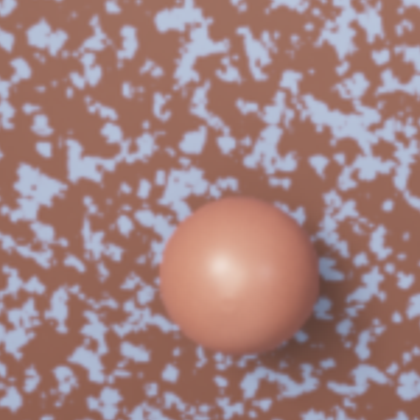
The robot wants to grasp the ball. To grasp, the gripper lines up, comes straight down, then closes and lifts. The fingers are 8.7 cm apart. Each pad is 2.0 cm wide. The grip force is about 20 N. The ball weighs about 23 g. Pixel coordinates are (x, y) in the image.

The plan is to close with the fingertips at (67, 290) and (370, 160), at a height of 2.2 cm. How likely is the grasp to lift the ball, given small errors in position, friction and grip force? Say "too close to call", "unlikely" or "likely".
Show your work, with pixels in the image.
Way in: clear.
The fingers overlap it by 1.9 cm from their tips.
Width at the pads: 3.9 cm
Once gripped, the pads press on it about 15° from head-on.
Weight: about 23 g
Center of mass: (241, 276), 1.3 cm horizontally from the middle of where it's gripped
The pads can hold that.
Answer: likely
